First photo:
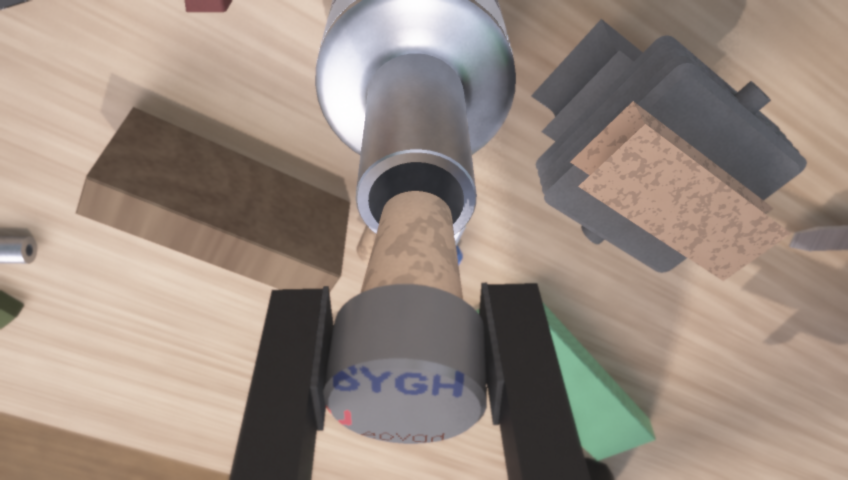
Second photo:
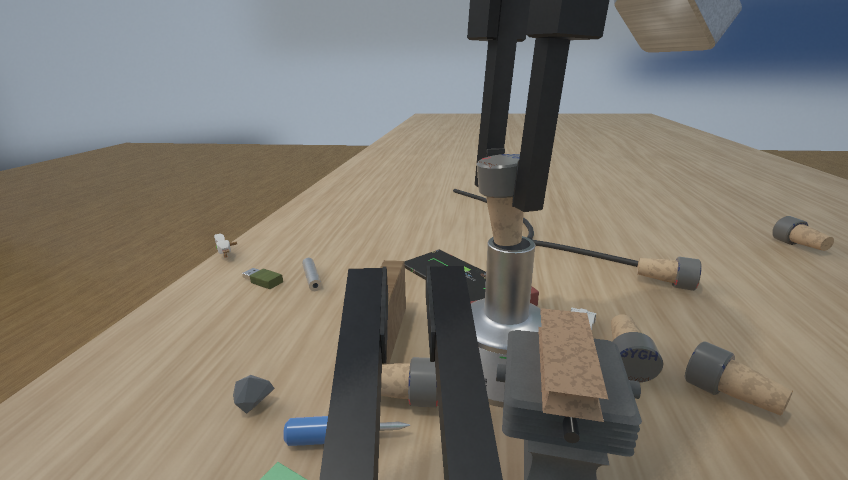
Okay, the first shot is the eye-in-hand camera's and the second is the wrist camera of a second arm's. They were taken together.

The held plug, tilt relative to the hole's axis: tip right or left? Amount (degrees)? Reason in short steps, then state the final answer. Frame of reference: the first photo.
Tip at (416, 216)
30 mm back along its center line: (408, 342)
If it were straight, that would be at (417, 331)
The difference has a component of 8.9 px left
At about 6.04 px/mm, that's 8.9 / 6.04 = 1.5 mm
Its rear end leans asin(1.5 / 30) = 3° that way, so its tip points right
So: 3° right

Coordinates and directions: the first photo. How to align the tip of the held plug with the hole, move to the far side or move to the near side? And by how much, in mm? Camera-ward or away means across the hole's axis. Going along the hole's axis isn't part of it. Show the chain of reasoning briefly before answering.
The first photo: tip at (416, 216), hole at (416, 202)
The second photo: tip at (507, 240), hole at (511, 242)
Let g be the gap along the axis, d the offset away from the first photo's camera, and s the offset to the right in the first photo
s ≈ 0.1 mm
In the first photo it looks 3.0 mm out along the axis: 0.61 g + 0.79 d = 3.0
In the second photo it looks 1.1 mm out along the axis: 0.92 g - 0.23 d - 0.32 s = 1.1
Solving: g = 1.8 mm, d = 2.4 mm
So: 2.4 mm to the near side

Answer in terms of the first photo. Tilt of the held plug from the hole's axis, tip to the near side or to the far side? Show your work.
If it were straight, the held plug would be seen about 39° from end-on
It's seen about 45° from end-on
Its rear end leans 45 - 39 = 6° to the far side, so its tip points to the near side
So: Near side
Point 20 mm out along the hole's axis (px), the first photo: (416, 271)
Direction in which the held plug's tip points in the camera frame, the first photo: [0.04, -0.73, 0.69]
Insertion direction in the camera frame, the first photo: [-0.01, -0.65, 0.76]
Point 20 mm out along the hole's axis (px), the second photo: (513, 206)
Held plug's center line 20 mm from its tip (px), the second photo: (505, 203)
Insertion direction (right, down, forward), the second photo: [0.02, 0.92, 0.38]
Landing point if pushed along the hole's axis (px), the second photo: (507, 243)
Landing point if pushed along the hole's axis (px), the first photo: (416, 211)
